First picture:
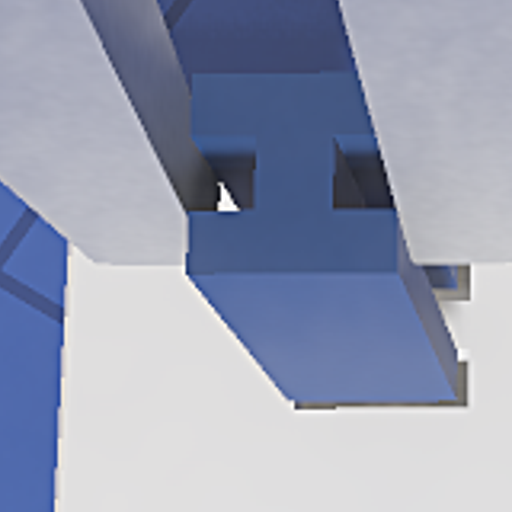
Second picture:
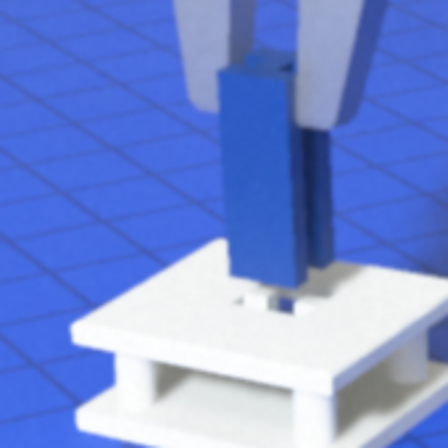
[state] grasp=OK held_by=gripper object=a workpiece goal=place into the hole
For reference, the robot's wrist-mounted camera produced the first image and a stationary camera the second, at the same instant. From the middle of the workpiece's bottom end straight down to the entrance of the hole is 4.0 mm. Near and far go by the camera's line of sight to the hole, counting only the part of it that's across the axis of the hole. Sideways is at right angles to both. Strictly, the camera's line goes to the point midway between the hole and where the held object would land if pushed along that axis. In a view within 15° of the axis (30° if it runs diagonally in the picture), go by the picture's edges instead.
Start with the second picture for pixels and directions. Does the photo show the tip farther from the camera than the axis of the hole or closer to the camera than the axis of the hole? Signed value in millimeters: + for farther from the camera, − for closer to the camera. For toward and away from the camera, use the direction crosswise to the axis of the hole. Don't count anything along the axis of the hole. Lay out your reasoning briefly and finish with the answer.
The second picture: tip at [282, 269], hole at [286, 296]
The first picture: tip at [373, 320], hole at [383, 325]
Let g be the gap along the axis, d the offset away from the second picture's camera, and s the offset to the right in the second picture
s ≈ -0.5 mm
In the second picture it looks 3.4 mm out along the axis: 0.93 g + 0.36 d = 3.4
In the first picture it looks 0.5 mm out along the axis: 0.32 g + 0.94 d + 0.12 s = 0.5
Solving: g = 3.9 mm, d = -0.7 mm
Final answer: -0.7
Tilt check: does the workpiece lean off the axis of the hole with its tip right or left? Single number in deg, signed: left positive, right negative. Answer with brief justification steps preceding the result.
Tip at [282, 269]
20 mm back along its center line: [274, 118]
If it were straight, that would be at [277, 116]
The difference has a component of 3.4 px left
At about 8.23 px/mm, that's 3.4 / 8.23 = 0.4 mm
Its upper end leans asin(0.4 / 20) = 1° that way, so its tip points right
Final answer: -1
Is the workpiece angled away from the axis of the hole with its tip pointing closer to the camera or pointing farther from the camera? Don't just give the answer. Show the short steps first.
If it were straight, the workpiece would be seen about 69° from end-on
It's seen about 67° from end-on
Its upper end leans 69 - 67 = 2° closer to the camera, so its tip points farther from the camera
Final answer: Farther
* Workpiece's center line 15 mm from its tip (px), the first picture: [334, 246]
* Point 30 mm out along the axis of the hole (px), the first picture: [299, 139]
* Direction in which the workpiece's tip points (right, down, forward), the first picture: [-0.03, 0.18, 0.98]
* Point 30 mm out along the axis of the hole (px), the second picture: [280, 66]
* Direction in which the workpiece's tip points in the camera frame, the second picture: [0.09, 0.90, 0.43]
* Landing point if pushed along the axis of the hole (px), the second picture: [282, 299]
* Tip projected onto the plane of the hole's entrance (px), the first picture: [382, 339]
